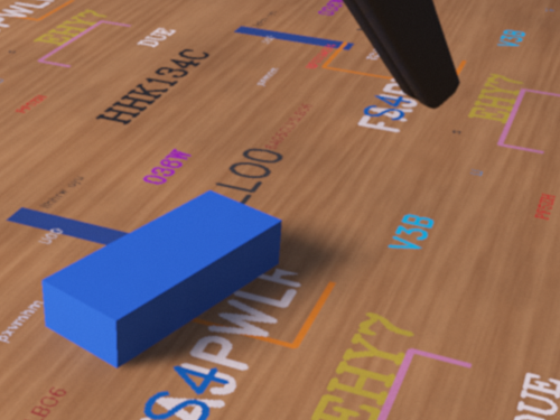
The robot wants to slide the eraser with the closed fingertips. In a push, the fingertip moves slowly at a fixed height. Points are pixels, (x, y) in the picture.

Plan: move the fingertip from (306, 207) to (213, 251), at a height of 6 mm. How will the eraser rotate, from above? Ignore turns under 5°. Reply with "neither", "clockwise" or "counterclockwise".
neither
